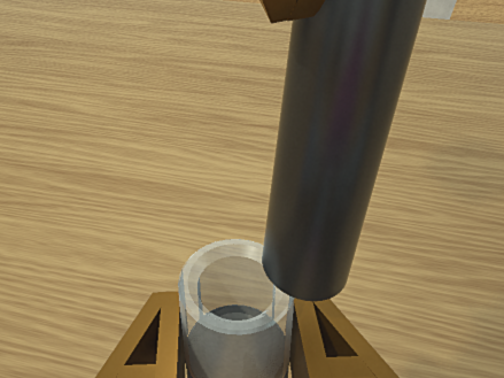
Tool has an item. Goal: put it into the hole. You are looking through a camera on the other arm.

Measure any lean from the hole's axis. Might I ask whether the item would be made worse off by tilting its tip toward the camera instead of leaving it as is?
No
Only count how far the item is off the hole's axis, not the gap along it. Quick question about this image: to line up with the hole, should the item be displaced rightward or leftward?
It should be displaced leftward.
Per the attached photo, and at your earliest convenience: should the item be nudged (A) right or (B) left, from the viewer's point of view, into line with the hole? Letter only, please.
B
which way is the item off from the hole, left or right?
right
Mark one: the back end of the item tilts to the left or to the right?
right
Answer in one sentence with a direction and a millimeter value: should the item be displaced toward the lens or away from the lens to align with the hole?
It should be displaced 1.9 mm away from the lens.
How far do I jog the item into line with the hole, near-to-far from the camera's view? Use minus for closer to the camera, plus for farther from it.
+1.9 mm
